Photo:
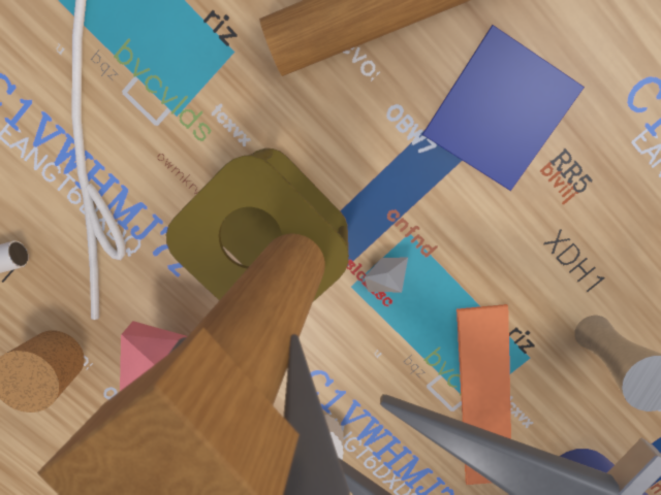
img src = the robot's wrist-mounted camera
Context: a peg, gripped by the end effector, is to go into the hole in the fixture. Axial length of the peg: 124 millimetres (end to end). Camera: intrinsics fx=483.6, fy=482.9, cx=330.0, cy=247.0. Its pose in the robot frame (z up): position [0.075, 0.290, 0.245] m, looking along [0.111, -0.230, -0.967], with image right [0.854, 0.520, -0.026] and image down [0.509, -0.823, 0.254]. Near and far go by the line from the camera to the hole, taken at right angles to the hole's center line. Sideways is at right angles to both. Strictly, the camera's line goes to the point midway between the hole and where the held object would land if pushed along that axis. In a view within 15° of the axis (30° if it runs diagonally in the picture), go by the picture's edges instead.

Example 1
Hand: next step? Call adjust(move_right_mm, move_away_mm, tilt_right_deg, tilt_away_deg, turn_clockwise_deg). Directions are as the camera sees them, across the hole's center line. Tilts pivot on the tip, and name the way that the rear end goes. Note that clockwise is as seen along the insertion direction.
adjust(-20.3, -0.3, 4, -3, 0)
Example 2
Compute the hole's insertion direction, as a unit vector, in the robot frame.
[0.00, 0.00, -1.00]
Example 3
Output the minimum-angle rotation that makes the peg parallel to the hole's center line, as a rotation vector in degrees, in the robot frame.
[-3, 4, 0]
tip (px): (293, 264)
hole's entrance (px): (250, 238)
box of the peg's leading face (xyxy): [262, 233, 324, 293]
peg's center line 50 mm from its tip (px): (264, 313)
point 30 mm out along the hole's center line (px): (234, 258)
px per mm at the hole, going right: 2.5
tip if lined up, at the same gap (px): (249, 239)
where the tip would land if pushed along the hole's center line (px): (294, 262)
